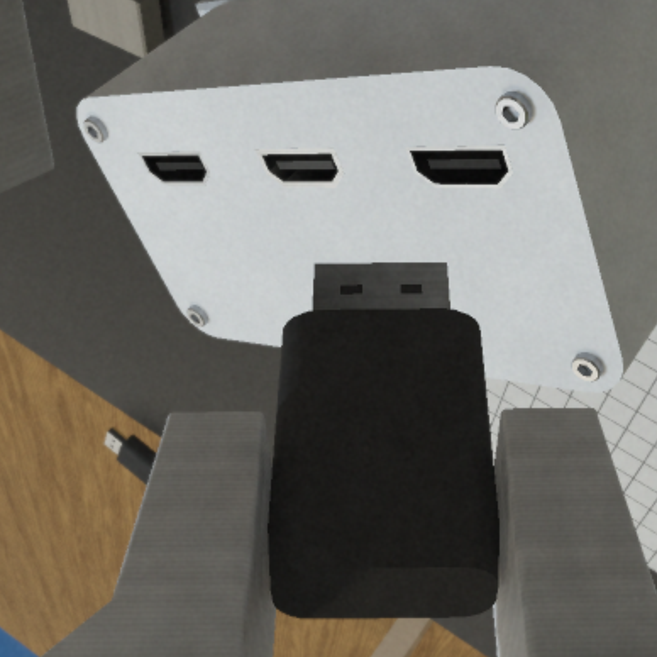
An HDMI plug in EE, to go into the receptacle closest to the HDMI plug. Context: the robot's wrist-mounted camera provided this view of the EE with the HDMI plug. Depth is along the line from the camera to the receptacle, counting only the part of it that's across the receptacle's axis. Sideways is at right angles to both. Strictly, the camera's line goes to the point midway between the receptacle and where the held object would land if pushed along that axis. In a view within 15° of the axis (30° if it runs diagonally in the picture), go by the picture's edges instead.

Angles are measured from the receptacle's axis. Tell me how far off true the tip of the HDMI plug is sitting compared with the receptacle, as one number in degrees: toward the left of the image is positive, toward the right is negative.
28°
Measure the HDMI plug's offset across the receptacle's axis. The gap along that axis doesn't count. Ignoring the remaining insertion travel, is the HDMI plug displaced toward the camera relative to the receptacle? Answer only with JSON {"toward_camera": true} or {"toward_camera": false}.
{"toward_camera": true}
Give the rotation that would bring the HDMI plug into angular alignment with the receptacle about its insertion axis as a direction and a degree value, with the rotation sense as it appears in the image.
anticlockwise 23 deg
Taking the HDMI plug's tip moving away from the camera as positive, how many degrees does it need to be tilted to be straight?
-19°
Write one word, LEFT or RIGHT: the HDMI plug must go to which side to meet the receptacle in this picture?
LEFT
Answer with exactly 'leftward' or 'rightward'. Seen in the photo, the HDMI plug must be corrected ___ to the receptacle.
leftward
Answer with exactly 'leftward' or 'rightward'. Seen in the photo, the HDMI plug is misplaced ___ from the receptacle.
rightward
